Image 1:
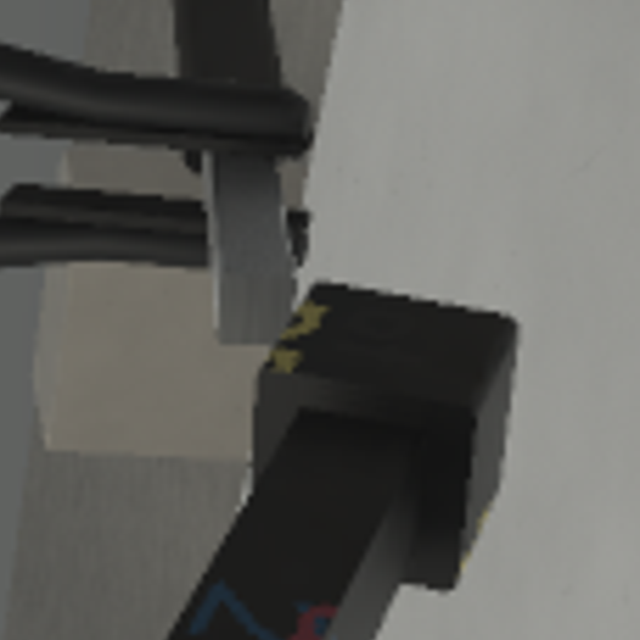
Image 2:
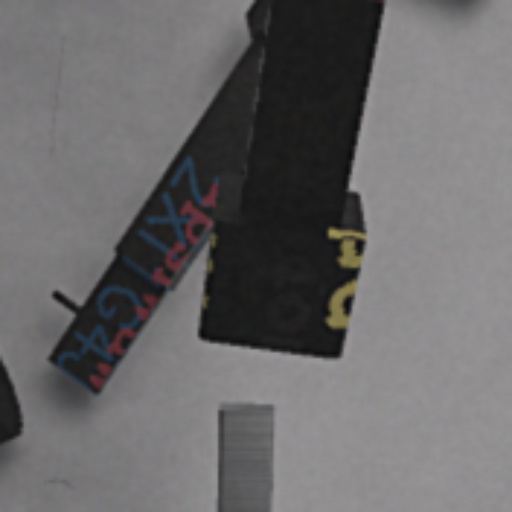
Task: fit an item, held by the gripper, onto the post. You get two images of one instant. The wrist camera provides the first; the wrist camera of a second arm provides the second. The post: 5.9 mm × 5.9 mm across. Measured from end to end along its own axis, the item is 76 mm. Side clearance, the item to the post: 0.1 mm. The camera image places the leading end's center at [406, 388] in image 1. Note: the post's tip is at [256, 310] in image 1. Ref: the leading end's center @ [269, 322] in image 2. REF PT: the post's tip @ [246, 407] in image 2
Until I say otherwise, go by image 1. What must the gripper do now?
Swing the item's back end 21° to the right and 3° toward the viewer, pivoting on its leading end. Move the item 10 mm to the left and 5 mm toward the viewer. Then slide it straight on.
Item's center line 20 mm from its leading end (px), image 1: [332, 531]
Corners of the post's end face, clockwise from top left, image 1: [220, 273], [297, 275], [292, 347], [216, 344]
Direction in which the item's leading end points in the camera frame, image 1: [0.33, -0.61, 0.72]
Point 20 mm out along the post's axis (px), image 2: [251, 211]
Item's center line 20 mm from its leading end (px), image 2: [300, 143]
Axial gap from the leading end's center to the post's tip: 8 mm
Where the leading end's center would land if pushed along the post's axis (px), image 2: [268, 394]
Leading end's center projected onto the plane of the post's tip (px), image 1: [396, 345]
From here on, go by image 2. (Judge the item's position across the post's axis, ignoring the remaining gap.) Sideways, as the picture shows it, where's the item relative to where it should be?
Too far right
